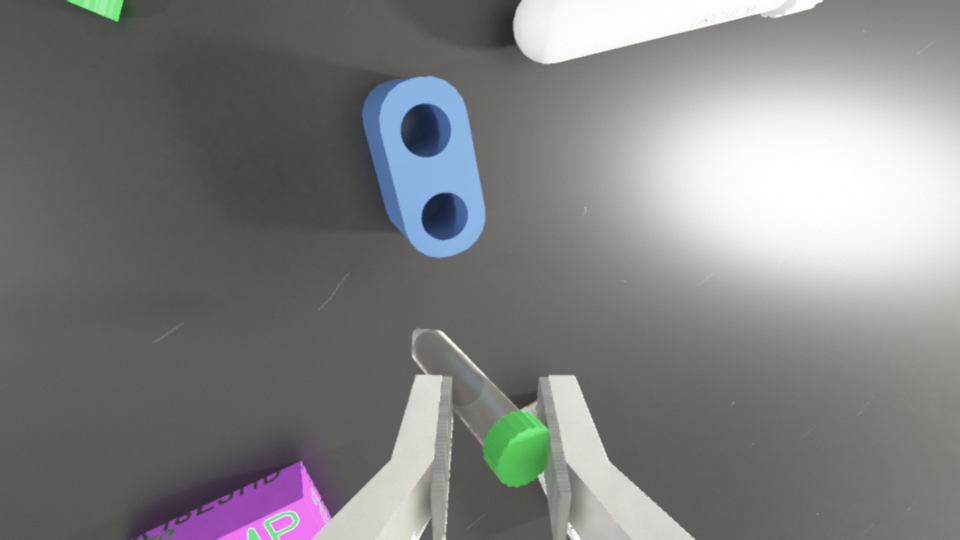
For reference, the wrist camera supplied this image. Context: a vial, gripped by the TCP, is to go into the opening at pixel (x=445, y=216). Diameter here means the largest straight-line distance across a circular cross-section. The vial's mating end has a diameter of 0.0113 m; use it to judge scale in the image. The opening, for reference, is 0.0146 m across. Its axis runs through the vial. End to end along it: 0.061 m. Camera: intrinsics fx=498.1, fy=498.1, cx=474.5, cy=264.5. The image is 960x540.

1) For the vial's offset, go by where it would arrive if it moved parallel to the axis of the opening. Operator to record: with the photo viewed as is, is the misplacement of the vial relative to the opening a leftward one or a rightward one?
Leftward
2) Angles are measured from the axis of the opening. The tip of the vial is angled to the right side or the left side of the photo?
It is angled to the left side.
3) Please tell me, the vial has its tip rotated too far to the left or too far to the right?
Too far to the left.
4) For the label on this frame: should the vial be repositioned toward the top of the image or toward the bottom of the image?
Top
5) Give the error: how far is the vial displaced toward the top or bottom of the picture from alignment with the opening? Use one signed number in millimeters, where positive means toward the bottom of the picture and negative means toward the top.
+35.1 mm
